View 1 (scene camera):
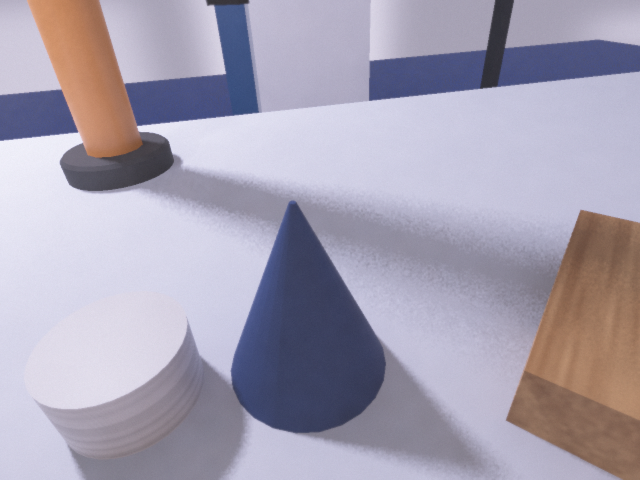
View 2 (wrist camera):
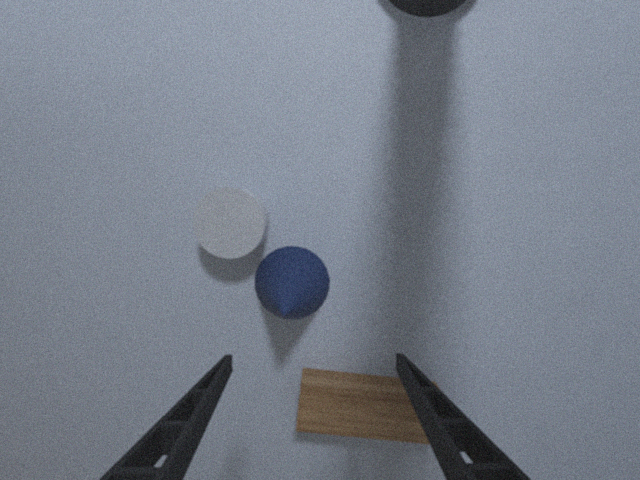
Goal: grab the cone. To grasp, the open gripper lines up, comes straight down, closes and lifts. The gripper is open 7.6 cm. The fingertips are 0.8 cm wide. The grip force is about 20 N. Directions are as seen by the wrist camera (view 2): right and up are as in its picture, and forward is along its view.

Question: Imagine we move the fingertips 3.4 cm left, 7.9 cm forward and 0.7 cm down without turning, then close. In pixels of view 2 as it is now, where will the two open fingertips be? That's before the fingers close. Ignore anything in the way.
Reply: (214, 330) and (322, 329)

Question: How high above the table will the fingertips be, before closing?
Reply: 5.3 cm

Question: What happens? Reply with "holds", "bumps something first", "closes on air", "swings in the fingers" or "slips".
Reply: closes on air

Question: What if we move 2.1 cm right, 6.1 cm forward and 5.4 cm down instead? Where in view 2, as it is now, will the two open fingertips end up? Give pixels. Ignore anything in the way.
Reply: (289, 410) and (405, 408)

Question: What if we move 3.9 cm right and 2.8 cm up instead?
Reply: (316, 301) and (479, 300)

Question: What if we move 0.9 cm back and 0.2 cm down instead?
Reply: (226, 375) and (400, 374)

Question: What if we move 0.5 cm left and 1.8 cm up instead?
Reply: (221, 324) and (384, 323)

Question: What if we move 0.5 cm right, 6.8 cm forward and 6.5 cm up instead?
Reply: (267, 228) and (379, 228)

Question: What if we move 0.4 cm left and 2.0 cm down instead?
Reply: (224, 405) and (388, 403)

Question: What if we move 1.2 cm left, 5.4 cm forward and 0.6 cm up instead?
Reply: (236, 320) and (356, 319)

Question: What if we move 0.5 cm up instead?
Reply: (232, 352) and (395, 351)
